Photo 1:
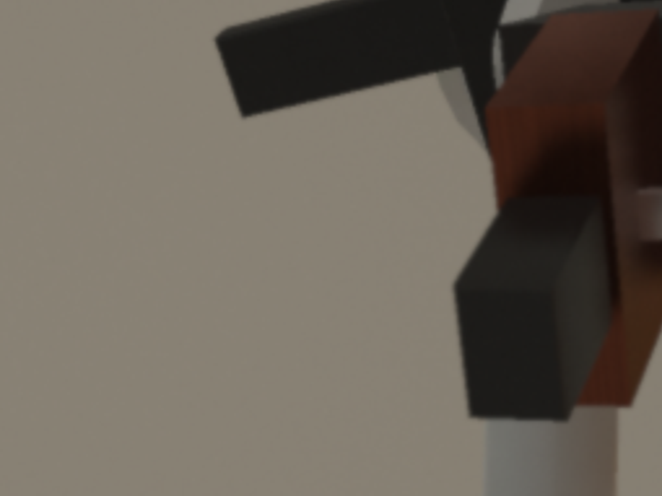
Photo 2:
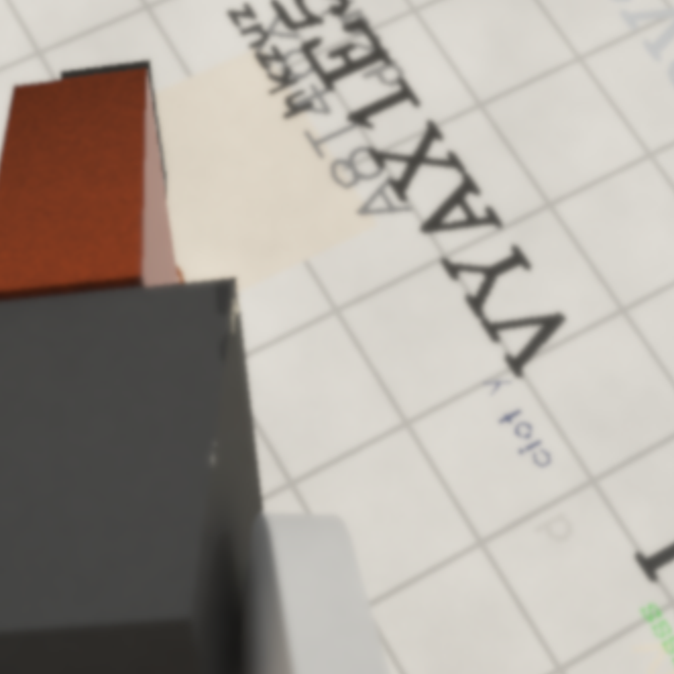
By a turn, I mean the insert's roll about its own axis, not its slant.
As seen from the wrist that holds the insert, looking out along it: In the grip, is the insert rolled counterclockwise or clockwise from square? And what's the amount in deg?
11 deg counterclockwise
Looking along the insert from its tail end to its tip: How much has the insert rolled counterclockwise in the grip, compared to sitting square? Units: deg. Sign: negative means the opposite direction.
11
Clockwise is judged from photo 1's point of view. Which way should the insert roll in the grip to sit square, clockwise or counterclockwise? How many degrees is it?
11 deg counterclockwise
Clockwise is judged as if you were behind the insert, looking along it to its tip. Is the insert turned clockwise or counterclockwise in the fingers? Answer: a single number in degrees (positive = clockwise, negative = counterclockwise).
-11
